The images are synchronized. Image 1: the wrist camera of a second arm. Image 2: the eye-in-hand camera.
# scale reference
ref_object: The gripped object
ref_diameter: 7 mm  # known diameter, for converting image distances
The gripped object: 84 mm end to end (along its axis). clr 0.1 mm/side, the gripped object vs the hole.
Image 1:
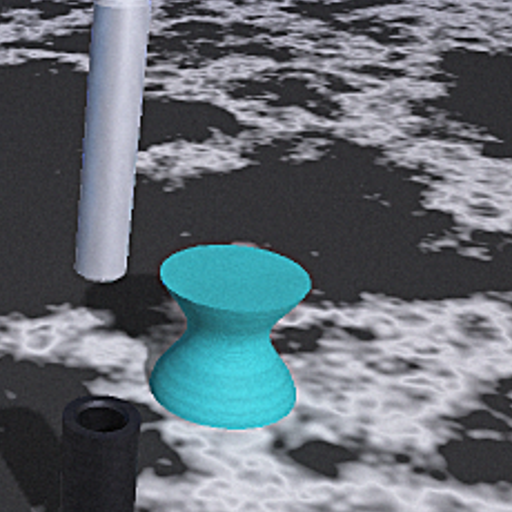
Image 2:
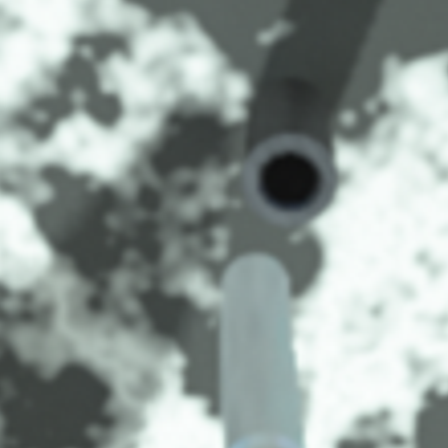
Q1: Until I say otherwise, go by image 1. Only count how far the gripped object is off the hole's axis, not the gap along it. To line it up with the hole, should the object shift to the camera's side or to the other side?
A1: the other side

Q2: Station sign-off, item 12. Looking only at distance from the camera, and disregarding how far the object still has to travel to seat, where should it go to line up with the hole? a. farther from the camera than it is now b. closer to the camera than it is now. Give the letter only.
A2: a

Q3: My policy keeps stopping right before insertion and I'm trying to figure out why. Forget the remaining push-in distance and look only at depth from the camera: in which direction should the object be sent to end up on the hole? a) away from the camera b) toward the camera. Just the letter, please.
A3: a

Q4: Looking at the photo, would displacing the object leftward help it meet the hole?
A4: No

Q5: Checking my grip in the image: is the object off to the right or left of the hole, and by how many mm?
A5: Left, 1.2 mm

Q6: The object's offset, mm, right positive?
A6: -1.2 mm

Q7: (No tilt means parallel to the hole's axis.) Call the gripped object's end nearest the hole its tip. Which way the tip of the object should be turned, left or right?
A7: It should be turned to the right.

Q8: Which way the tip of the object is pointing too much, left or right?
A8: It points too much to the left.

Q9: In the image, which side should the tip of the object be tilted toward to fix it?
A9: Right

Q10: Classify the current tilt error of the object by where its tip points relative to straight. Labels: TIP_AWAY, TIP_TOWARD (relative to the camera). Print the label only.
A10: TIP_TOWARD
